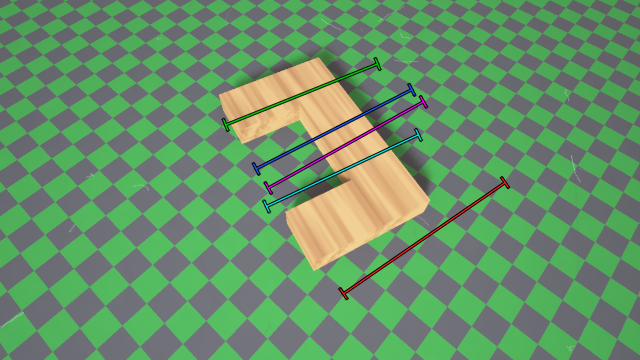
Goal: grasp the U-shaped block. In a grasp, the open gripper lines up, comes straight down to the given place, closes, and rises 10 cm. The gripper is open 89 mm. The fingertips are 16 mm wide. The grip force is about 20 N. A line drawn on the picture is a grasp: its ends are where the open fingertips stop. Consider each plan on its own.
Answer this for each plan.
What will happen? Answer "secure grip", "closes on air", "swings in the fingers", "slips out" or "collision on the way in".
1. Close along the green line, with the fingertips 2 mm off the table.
secure grip
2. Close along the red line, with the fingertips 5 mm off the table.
closes on air
